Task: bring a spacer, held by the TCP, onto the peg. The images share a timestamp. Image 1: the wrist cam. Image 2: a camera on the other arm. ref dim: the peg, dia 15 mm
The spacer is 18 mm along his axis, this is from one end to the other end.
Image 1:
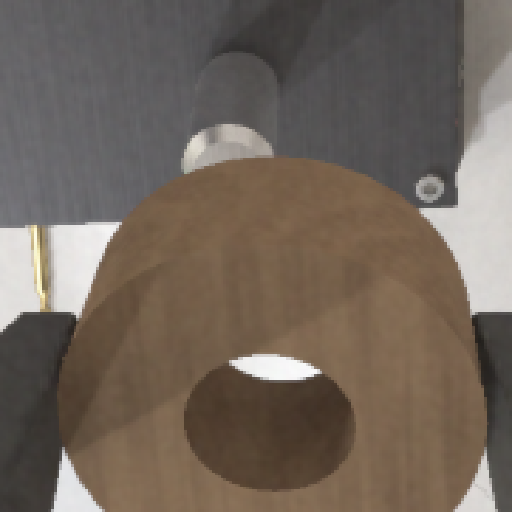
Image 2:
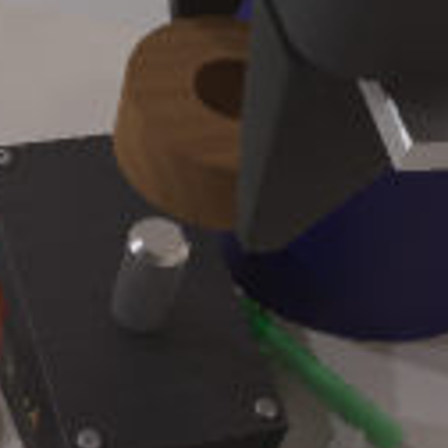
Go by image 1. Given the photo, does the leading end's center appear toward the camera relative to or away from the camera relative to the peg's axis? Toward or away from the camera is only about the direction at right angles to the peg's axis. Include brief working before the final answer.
Image 1: leading end at (279, 319), peg at (228, 171)
Image 2: leading end at (219, 150), peg at (161, 236)
Let g be the gap along the axis, d the offset away from image 1's camera, and s the offset to the right in image 1
s ≈ 8.5 mm
In image 1 it looks 17.3 mm out along the axis: 0.5 g + 0.86 d - 0.04 s = 17.3
In image 2 it looks 21.4 mm out along the axis: 0.64 g - 0.3 d - 0.71 s = 21.4
Solving: g = 41.2 mm, d = -3.5 mm
Final answer: toward

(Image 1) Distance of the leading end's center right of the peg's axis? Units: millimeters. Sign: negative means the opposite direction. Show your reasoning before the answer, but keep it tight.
Leading end at (279, 319), peg at (228, 171)
Gap along the axis ≈ 41.4 mm
Pushed straight on, it lands at (283, 155)
Its miss has a component of 53.8 px right
Scale that way ≈ 6.31 px/mm
Offset = 53.8 / 6.31 = 8.5 mm
Final answer: +8.5

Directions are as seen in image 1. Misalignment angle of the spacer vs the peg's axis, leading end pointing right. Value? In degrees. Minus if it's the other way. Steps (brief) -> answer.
Leading end at (279, 319)
10 mm back along its center line: (274, 374)
If it were straight, that would be at (277, 374)
The difference has a component of 3.7 px left
At about 8.71 px/mm, that's 3.7 / 8.71 = 0.4 mm
Its rear end leans asin(0.4 / 10) = 2° that way, so its leading end points right
Final answer: +2

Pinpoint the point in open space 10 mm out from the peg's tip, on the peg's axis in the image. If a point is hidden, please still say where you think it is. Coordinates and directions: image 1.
(224, 205)

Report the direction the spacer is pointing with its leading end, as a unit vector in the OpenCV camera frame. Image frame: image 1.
[0.06, -0.37, 0.93]

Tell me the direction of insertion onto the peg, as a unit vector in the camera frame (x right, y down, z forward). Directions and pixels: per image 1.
[0.02, -0.37, 0.93]

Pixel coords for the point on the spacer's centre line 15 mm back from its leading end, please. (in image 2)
(234, 100)

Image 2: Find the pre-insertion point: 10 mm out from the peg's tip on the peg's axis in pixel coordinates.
(168, 210)

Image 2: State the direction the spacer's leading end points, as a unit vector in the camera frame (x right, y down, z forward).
[-0.13, 0.56, 0.82]

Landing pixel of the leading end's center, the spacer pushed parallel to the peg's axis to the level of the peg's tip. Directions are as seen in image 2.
(181, 264)

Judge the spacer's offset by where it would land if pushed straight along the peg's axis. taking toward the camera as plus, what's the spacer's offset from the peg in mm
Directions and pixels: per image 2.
+6.3 mm

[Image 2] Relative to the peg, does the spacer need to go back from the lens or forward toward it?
Back from the lens, 6.3 mm.
